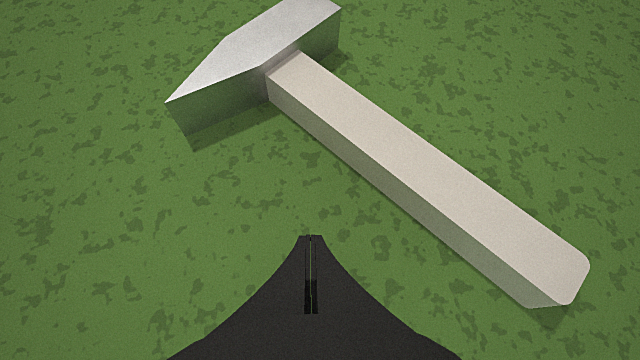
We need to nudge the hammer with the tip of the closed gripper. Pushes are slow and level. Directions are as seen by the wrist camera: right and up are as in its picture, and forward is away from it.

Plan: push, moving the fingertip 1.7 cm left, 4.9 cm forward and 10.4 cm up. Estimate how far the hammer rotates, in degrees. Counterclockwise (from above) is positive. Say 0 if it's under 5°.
18
